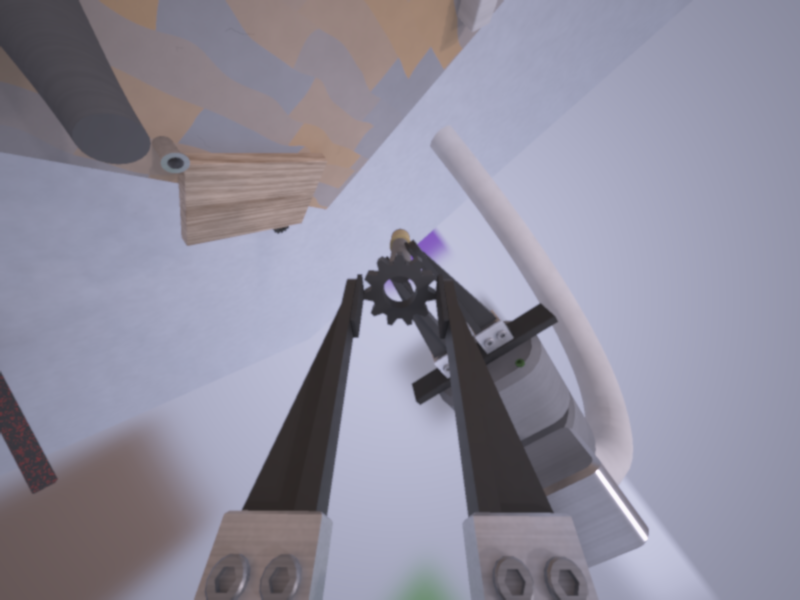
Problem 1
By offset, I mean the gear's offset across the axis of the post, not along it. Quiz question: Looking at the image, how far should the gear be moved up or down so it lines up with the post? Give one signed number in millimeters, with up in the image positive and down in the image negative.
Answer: +5 mm
